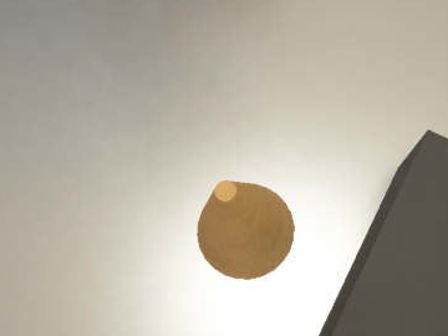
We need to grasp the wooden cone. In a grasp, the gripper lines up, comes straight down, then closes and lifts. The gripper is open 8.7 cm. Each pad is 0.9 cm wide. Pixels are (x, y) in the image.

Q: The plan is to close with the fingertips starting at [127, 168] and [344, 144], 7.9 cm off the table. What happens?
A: The fingers miss it, and close on air.
